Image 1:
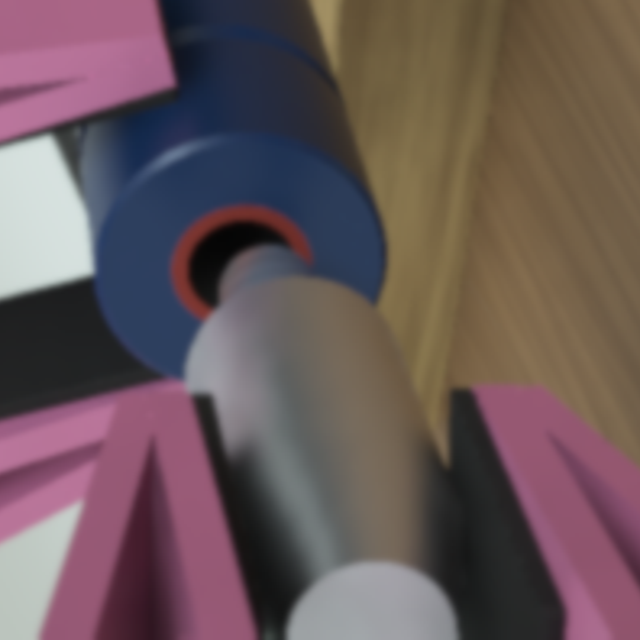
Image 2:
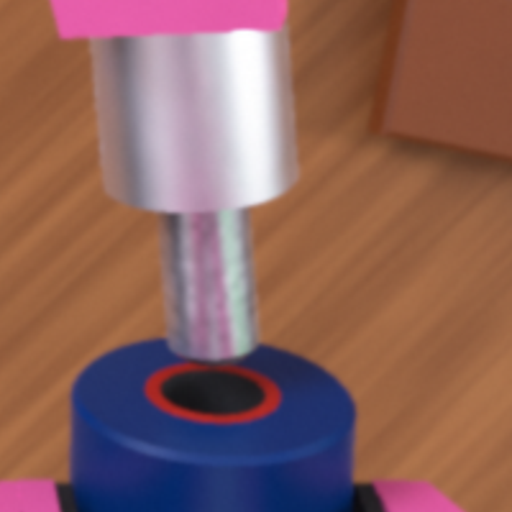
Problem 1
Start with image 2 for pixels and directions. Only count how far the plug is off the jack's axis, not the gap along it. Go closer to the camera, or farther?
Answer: Closer.

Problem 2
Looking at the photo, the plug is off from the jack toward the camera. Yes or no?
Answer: No

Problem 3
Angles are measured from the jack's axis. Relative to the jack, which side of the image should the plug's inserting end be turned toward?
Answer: Left
